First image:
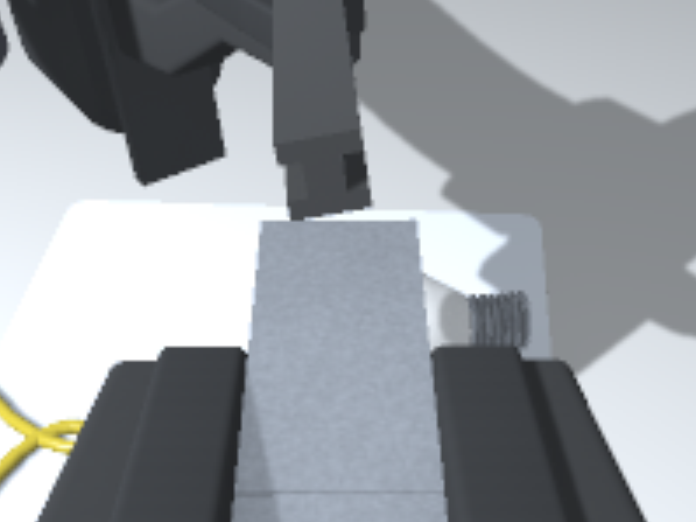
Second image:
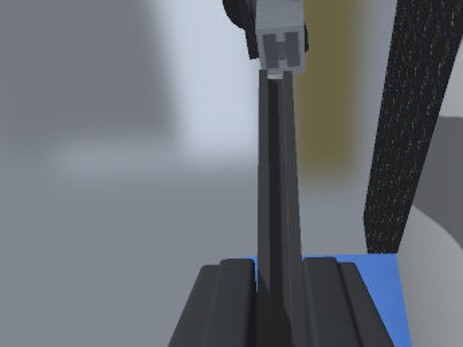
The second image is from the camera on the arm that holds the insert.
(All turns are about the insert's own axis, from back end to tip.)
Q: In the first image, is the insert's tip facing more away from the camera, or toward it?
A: toward

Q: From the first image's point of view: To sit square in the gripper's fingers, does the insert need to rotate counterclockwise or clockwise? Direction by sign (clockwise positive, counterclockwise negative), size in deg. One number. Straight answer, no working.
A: 4

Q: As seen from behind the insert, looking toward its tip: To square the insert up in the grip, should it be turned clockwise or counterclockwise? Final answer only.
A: counterclockwise
